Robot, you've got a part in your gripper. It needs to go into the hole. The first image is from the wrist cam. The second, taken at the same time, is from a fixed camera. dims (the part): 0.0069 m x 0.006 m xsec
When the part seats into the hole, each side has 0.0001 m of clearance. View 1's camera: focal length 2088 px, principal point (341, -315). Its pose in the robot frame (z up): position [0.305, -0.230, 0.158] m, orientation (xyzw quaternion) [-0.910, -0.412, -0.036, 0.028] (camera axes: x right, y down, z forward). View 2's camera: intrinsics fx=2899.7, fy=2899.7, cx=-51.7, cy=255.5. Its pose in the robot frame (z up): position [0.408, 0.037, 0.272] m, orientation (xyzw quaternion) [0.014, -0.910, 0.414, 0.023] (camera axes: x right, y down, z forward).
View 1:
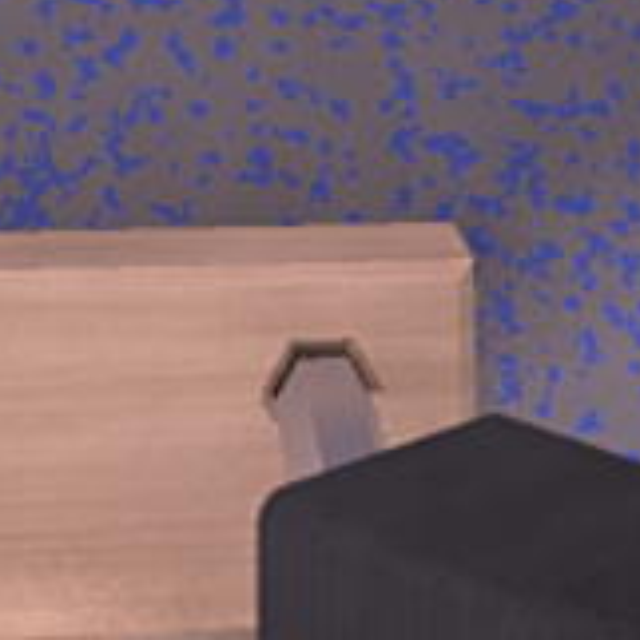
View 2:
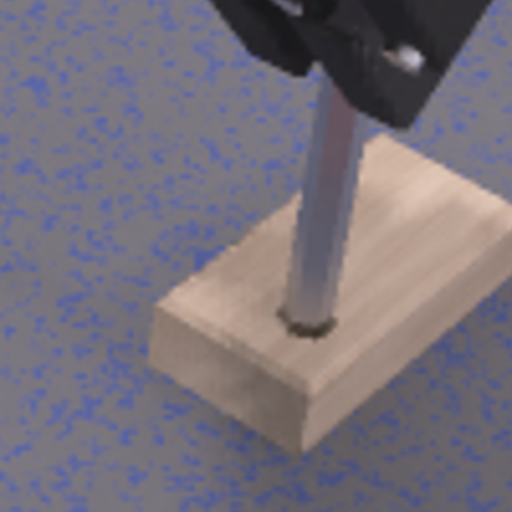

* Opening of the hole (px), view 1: (322, 395)
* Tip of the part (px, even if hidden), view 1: (323, 400)
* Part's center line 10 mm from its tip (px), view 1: (335, 450)
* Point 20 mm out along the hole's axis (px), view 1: (348, 500)
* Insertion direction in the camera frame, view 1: [-0.09, 0.02, 1.00]
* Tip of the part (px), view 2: (307, 312)
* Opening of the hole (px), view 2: (305, 318)
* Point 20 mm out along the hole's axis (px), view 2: (326, 204)
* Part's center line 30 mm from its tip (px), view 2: (338, 137)
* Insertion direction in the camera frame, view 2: [-0.05, 0.75, 0.66]
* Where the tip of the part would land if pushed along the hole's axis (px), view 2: (306, 318)
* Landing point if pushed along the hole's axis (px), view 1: (321, 394)
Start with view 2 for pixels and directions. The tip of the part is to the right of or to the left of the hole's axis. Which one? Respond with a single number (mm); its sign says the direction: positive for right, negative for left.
0
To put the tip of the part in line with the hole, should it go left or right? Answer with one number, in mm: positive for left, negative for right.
0
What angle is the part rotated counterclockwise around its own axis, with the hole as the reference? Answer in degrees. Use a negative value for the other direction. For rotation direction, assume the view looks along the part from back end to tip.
0
